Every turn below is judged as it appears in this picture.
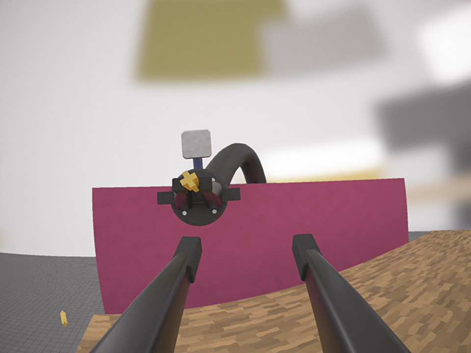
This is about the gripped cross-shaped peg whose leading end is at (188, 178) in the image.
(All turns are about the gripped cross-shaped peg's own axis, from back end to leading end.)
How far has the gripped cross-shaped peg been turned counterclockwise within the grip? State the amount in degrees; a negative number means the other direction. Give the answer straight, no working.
27
